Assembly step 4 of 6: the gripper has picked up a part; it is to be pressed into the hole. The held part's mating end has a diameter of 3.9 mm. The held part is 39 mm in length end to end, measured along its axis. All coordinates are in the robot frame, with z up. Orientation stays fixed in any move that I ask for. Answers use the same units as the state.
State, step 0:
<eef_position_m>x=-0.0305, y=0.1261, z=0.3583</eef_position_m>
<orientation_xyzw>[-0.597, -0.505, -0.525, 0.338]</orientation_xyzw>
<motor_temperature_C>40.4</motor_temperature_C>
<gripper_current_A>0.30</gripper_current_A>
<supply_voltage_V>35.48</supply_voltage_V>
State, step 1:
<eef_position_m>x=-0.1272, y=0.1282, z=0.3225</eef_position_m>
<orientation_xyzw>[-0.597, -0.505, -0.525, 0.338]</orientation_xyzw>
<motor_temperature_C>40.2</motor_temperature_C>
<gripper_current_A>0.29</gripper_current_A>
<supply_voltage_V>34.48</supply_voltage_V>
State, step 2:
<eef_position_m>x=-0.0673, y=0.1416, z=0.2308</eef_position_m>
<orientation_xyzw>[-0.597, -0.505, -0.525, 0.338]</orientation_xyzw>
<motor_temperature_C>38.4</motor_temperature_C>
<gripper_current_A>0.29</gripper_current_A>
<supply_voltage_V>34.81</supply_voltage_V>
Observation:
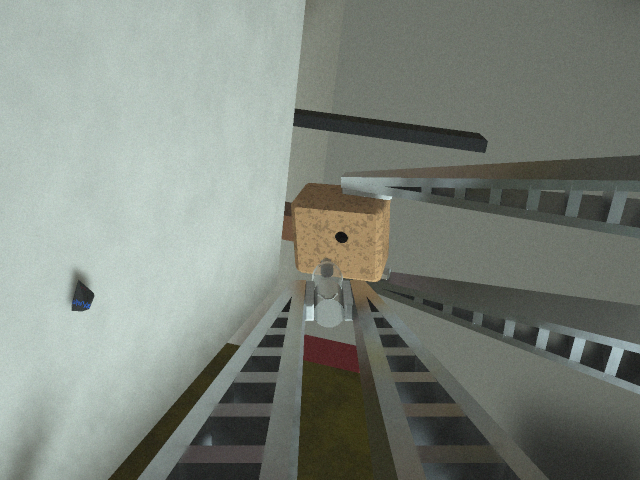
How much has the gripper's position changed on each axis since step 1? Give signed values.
x=0.0599, y=0.0134, z=-0.0917
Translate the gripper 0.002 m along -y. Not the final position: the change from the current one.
x=0.0000, y=-0.0020, z=0.0000
